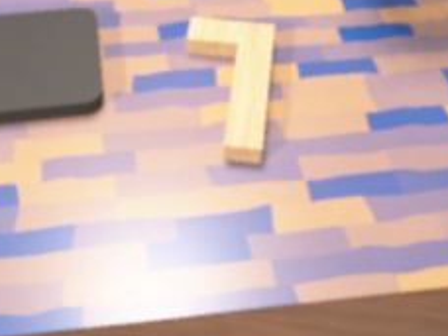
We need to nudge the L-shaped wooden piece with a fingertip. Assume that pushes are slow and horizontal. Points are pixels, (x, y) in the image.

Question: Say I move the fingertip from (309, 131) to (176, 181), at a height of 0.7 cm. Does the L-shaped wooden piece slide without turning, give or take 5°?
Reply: No.
